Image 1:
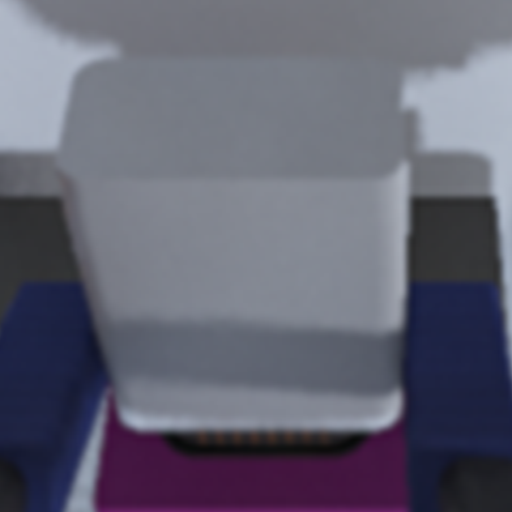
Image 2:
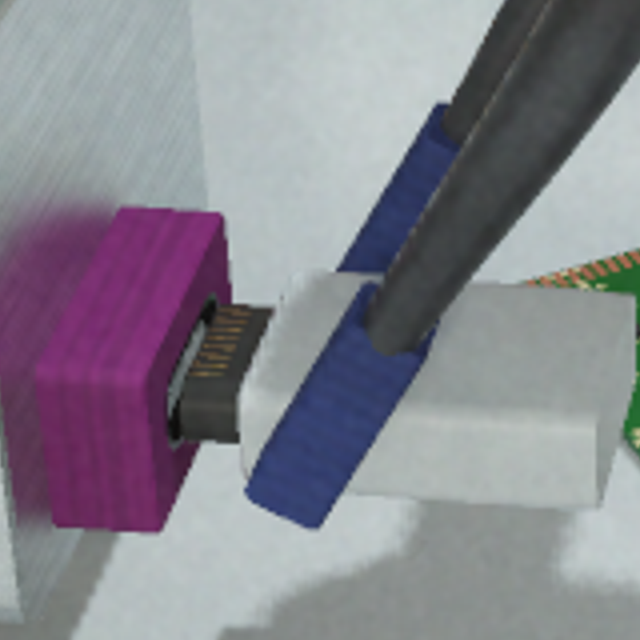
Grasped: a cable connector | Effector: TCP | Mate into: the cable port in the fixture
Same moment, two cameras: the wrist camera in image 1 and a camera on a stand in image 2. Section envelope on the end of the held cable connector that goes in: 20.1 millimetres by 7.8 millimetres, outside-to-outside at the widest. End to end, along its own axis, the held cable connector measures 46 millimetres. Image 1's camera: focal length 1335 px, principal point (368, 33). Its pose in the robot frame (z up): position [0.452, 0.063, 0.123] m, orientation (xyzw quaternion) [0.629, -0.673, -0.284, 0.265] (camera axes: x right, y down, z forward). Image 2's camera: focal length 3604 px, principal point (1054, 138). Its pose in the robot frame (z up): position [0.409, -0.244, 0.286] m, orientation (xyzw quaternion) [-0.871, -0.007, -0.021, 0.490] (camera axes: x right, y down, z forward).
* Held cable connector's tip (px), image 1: (266, 408)
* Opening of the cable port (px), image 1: (266, 413)
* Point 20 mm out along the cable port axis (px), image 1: (255, 306)
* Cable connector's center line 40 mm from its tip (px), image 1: (239, 163)
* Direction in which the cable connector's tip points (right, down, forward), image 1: [0.00, 0.70, 0.72]
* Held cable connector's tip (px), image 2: (203, 370)
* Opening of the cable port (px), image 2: (193, 370)
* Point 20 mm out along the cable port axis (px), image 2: (373, 383)
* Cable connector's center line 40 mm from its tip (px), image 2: (564, 396)
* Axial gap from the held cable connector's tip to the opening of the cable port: 1 mm
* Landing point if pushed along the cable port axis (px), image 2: (193, 370)
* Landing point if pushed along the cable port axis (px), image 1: (266, 413)
